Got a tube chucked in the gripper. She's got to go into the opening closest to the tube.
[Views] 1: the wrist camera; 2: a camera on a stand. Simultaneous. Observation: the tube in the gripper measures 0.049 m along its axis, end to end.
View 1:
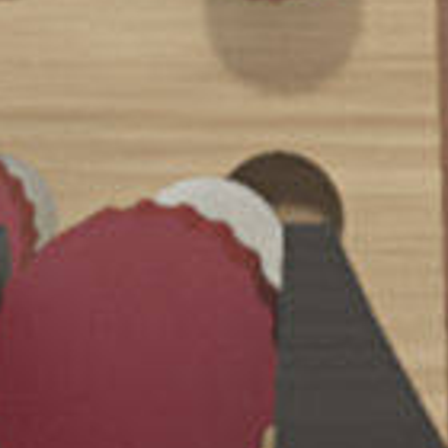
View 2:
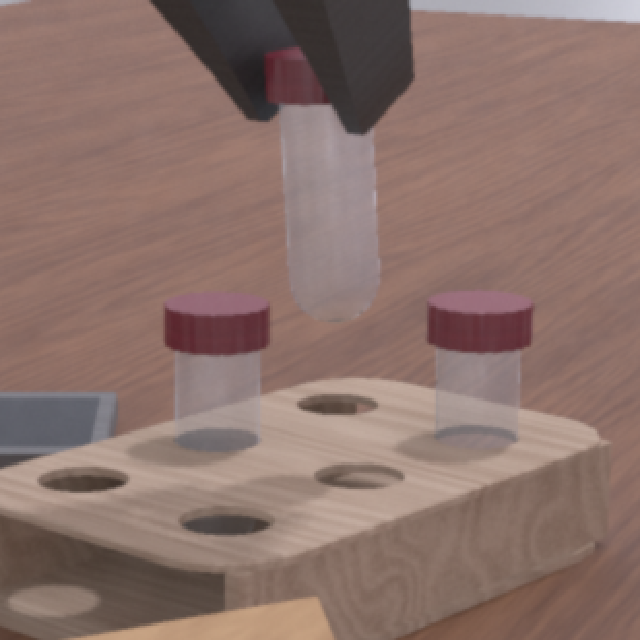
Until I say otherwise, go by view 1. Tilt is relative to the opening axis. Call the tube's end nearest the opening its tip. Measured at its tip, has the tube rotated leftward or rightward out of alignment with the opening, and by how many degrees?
Rightward, 2°
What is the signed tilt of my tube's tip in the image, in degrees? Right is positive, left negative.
2°
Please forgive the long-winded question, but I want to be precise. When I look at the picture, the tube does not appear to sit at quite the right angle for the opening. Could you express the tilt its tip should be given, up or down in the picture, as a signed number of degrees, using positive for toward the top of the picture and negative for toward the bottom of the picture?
-3°
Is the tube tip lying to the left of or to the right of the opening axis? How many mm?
5.7 mm left
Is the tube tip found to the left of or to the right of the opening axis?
left
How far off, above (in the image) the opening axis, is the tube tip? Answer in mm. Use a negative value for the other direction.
-0.3
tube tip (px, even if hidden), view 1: (215, 251)
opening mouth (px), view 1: (277, 220)
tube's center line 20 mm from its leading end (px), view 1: (188, 288)
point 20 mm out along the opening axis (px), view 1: (272, 238)
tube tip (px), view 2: (336, 321)
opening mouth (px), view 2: (359, 476)
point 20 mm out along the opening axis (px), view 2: (360, 371)
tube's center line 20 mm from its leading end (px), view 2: (330, 212)
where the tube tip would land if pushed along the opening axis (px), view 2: (334, 470)
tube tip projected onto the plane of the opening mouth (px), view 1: (232, 223)
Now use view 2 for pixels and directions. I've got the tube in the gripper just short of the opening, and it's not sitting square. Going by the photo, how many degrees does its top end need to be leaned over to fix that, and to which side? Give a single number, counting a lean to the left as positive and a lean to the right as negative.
-3°
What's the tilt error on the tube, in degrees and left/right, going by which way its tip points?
3° right
